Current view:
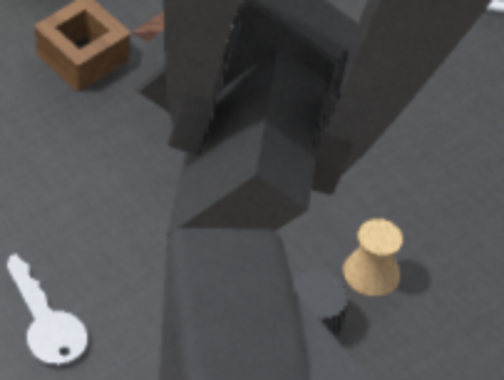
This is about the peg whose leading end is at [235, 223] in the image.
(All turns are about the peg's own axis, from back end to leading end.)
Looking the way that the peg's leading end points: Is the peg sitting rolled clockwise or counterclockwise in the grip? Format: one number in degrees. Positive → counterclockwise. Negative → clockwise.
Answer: 28
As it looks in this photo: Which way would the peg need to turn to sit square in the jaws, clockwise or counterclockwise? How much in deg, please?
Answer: Counterclockwise, 28°
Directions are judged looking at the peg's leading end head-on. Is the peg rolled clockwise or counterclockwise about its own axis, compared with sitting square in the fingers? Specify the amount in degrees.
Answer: Clockwise, 28°
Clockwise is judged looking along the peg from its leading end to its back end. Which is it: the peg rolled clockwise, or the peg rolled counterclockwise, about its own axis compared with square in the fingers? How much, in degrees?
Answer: Clockwise, 28°
